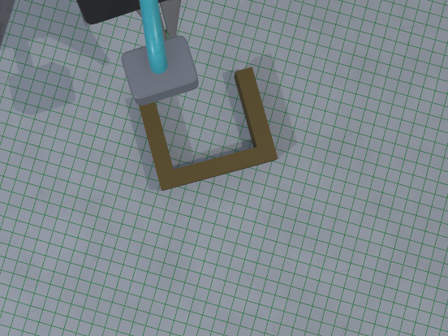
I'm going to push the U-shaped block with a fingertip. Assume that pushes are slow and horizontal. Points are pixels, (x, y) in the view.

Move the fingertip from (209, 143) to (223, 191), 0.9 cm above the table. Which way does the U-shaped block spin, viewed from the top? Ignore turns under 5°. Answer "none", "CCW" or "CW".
none
